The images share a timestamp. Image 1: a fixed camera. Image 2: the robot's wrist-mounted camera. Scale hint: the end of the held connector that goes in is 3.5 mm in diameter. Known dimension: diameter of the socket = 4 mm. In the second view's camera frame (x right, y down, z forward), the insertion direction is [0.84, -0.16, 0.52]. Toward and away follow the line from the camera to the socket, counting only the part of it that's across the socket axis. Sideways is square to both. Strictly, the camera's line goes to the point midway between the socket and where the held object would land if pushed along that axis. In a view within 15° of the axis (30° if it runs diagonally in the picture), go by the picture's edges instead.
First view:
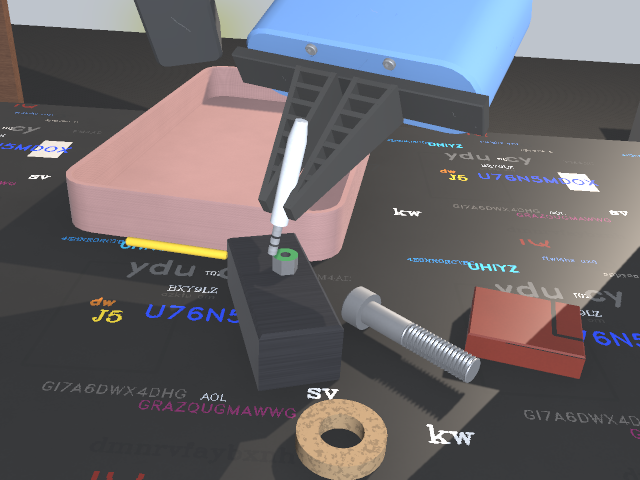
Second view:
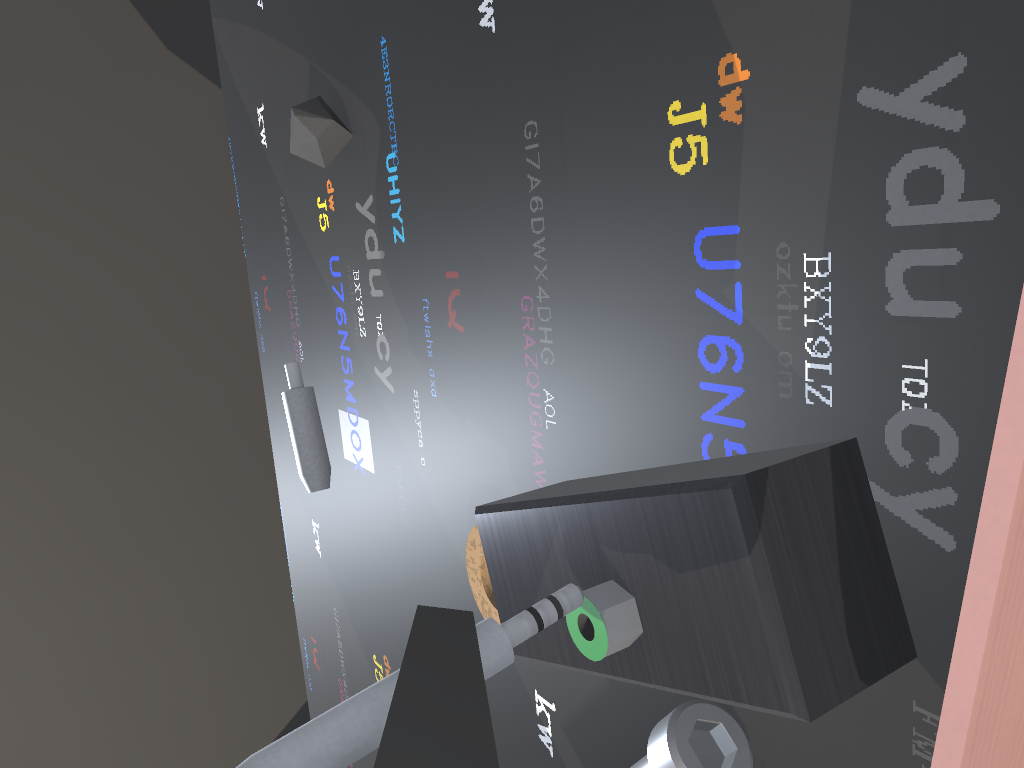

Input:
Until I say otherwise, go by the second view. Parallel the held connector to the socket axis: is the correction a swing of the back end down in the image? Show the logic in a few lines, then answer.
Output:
Leading end at (578, 592)
30 mm back along its center line: (395, 703)
If it were straight, that would be at (386, 666)
The difference has a component of 37.7 px down in the image
At about 8.4 px/mm, that's 37.7 / 8.4 = 4.5 mm
Its back end leans asin(4.5 / 30) = 9° that way, so its leading end points up in the image
Final answer: no
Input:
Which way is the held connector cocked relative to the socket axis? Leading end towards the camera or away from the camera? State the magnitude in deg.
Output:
towards, 5°
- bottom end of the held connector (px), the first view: (271, 254)
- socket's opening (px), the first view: (285, 254)
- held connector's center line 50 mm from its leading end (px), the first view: (299, 132)
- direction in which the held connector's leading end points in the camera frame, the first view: [-0.23, 0.86, 0.46]
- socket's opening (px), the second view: (586, 627)
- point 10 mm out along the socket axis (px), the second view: (529, 650)
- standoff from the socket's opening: 0.4 mm
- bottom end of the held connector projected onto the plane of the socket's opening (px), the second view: (580, 592)
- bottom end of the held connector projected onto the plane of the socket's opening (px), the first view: (271, 254)
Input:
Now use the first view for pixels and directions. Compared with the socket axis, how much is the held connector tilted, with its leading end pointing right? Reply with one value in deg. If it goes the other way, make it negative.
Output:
-10
